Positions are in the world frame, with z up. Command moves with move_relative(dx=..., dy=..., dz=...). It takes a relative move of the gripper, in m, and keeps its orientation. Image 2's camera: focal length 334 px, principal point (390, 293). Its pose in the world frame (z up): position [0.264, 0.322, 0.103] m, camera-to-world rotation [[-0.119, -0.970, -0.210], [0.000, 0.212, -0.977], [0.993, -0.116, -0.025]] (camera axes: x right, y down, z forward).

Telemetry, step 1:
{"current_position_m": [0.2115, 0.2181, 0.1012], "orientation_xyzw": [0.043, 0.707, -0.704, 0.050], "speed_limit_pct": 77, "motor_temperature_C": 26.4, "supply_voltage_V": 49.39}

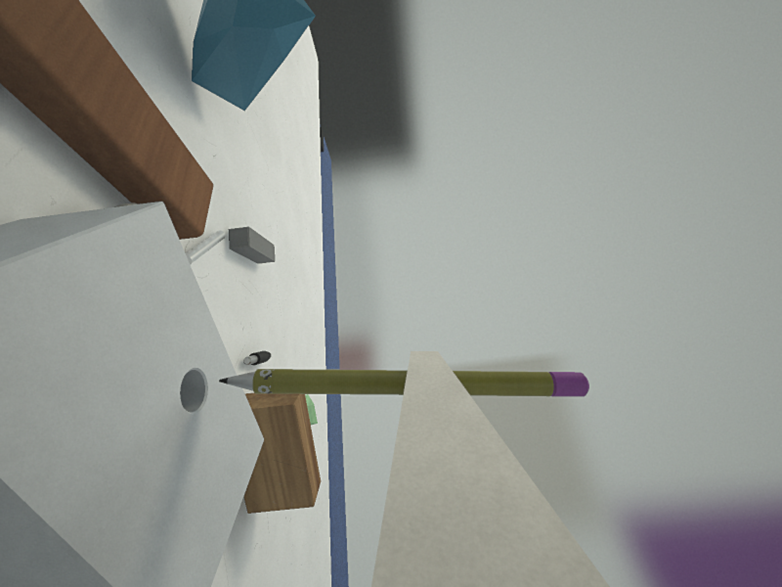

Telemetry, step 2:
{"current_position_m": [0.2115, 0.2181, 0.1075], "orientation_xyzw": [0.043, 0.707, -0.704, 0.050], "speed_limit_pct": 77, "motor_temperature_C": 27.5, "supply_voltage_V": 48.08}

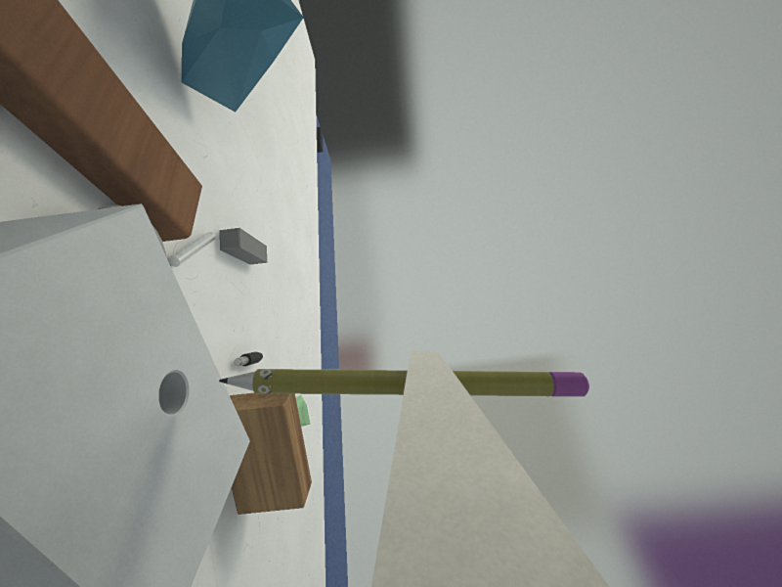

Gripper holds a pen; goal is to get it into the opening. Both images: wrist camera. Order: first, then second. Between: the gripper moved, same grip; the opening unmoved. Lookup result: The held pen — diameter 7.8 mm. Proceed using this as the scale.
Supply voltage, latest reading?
48.08 V

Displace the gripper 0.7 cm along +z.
move_relative(dx=0.0000, dy=0.0000, dz=0.0070)
